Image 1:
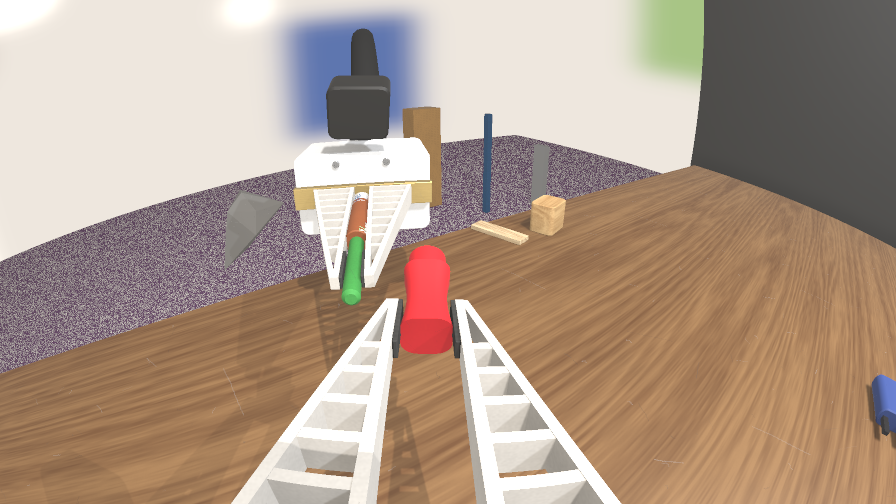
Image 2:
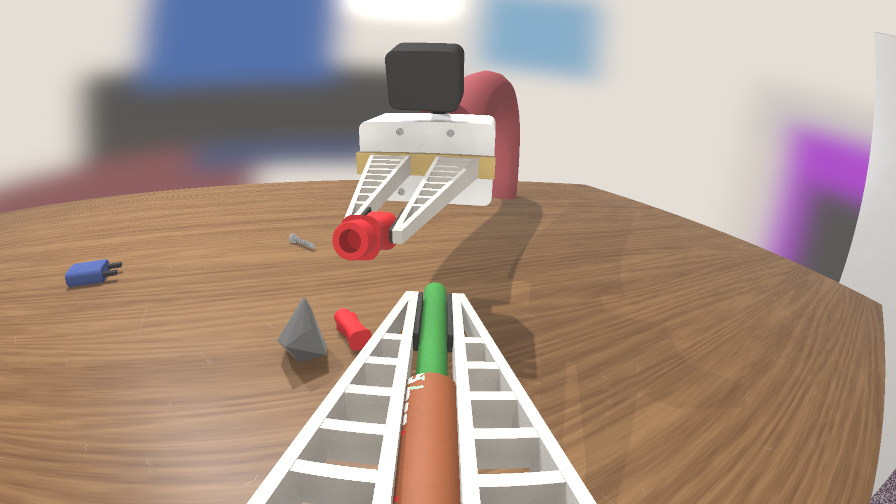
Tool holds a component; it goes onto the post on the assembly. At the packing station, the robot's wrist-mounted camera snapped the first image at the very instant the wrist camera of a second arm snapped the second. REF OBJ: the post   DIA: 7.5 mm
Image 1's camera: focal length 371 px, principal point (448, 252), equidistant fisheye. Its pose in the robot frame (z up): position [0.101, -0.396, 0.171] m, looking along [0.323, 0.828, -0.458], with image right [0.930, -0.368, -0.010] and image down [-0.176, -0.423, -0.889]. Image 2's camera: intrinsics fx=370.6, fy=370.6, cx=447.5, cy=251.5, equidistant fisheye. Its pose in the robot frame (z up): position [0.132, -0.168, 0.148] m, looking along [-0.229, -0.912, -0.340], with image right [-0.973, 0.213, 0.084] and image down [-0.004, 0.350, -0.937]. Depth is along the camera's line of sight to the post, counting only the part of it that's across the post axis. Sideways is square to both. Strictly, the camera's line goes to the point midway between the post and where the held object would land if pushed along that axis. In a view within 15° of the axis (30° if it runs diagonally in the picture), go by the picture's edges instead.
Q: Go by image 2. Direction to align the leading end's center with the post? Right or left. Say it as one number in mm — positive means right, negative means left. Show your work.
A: Leading end at (349, 241), post at (435, 290)
Gap along the axis ≈ 1.5 mm
Pushed straight on, it lands at (348, 242)
Its miss has a component of 97.8 px left
Scale that way ≈ 3.02 px/mm
Offset = 97.8 / 3.02 = 32.4 mm
=> 32.4
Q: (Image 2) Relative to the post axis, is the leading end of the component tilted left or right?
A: Left
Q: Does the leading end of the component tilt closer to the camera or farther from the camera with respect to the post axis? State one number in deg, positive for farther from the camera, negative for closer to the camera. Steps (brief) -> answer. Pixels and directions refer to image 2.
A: Leading end at (349, 241)
30 mm back along its center line: (376, 232)
If it were straight, that would be at (367, 217)
The difference has a component of 10.1 px farther from the camera
At about 2.33 px/mm, that's 10.1 / 2.33 = 4.3 mm
Its back end leans asin(4.3 / 30) = 8° that way, so its leading end points closer to the camera
=> -8
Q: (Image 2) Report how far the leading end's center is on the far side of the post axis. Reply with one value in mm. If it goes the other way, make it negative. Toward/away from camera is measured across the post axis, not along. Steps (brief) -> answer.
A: Image 2: leading end at (349, 241), post at (435, 290)
Image 1: leading end at (427, 259), post at (350, 299)
Let g be the gap along the axis, d the offset away from image 2's camera, and s the offset to the right in image 2
s ≈ -32.4 mm
In image 2 it looks 14.7 mm out along the axis: 0.44 g - 0.86 d - 0.26 s = 14.7
In image 1 it looks -16.6 mm out along the axis: 0.56 g + 0.73 d + 0.39 s = -16.6
Solving: g = 1.5 mm, d = -6.6 mm
=> -6.6
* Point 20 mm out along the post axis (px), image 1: (348, 332)
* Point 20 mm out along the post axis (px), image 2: (436, 267)
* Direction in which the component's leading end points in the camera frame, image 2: [-0.11, 0.15, -0.98]
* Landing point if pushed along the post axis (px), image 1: (426, 257)
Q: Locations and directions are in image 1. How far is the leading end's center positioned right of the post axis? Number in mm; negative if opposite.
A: 28.9
